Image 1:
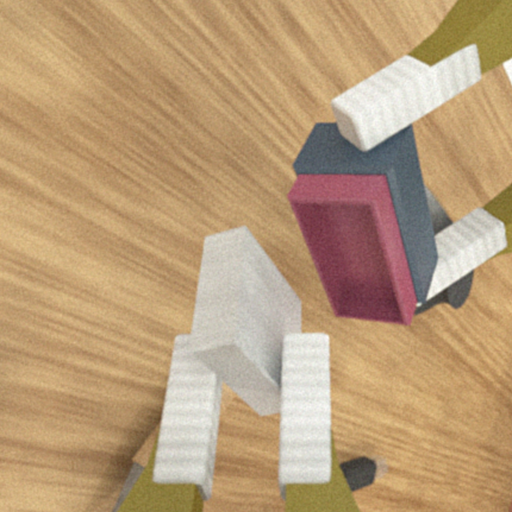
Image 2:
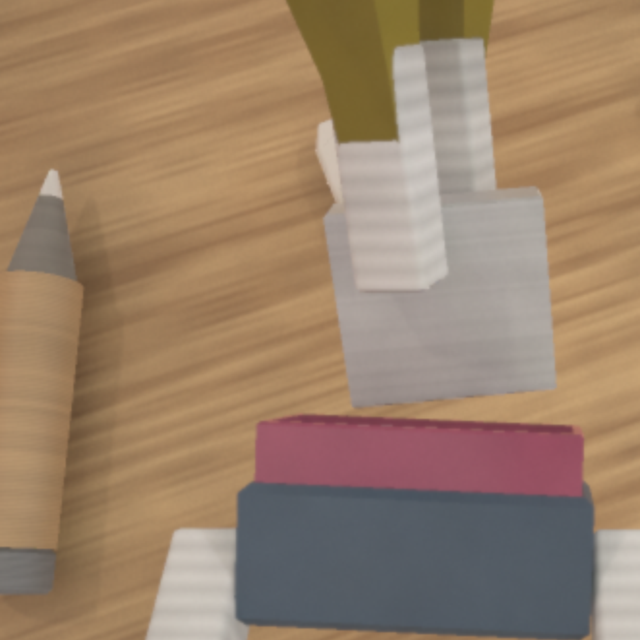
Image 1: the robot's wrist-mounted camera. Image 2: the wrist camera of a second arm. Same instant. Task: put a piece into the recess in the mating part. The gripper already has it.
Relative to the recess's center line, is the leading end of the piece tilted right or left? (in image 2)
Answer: right

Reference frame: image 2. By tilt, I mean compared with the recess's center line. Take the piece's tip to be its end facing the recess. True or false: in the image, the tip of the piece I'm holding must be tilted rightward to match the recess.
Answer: False

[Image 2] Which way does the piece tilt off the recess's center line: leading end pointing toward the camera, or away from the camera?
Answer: away

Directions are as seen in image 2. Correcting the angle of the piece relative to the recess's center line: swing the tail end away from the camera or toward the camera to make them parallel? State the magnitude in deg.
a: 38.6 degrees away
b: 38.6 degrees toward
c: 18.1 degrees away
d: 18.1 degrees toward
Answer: c

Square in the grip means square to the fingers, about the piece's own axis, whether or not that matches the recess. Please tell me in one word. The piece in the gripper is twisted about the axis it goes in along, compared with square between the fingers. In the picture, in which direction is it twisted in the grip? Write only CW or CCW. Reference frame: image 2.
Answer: CCW

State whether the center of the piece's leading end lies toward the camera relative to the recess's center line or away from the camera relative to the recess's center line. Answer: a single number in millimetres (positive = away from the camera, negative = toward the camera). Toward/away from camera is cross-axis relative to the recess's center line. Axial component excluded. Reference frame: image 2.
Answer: 21.1

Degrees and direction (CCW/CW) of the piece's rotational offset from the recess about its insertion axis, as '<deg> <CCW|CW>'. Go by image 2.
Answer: 5.2 CCW

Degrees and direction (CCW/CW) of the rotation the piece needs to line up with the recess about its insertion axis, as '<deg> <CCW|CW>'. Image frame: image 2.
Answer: 5.2 CW

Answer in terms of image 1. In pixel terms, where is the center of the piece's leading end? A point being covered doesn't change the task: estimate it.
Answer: [256, 269]

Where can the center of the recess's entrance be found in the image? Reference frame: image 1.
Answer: [351, 266]

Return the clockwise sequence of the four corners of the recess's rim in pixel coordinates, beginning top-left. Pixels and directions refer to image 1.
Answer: [293, 202], [369, 205], [403, 322], [337, 315]

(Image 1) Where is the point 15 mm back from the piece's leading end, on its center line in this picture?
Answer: [252, 327]

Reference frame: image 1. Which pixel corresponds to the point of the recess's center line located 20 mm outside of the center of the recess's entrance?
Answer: [320, 343]

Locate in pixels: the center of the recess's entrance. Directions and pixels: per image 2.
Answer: [430, 423]

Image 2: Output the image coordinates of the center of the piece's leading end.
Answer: [455, 388]

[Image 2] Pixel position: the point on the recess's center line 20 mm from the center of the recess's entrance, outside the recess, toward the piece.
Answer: [436, 262]

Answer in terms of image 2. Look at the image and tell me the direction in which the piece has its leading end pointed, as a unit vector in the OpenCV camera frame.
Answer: [0.08, 0.93, 0.36]

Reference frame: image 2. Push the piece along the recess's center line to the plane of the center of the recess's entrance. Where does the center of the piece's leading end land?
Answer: [454, 414]

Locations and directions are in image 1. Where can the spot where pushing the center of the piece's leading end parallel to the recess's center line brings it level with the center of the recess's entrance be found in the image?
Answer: [263, 257]
